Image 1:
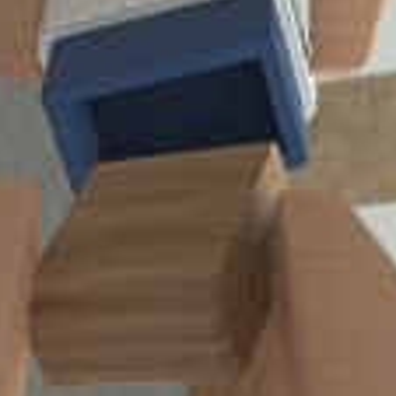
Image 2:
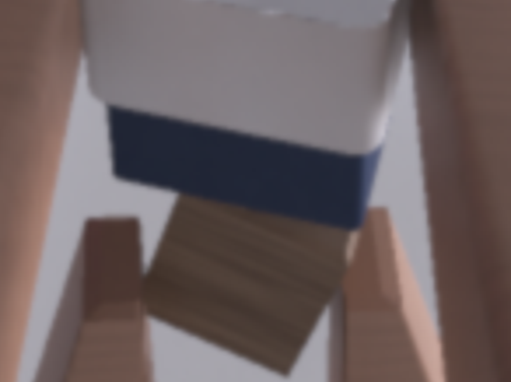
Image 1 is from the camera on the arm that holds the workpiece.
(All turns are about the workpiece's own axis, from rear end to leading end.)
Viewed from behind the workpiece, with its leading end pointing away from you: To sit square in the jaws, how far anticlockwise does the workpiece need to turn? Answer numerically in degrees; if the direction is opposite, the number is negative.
-20
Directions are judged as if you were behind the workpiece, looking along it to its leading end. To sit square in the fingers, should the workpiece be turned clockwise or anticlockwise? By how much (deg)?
20° clockwise
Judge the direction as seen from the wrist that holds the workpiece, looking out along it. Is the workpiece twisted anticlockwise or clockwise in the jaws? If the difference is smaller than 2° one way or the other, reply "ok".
Anticlockwise
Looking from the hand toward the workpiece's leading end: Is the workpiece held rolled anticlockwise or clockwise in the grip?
Anticlockwise
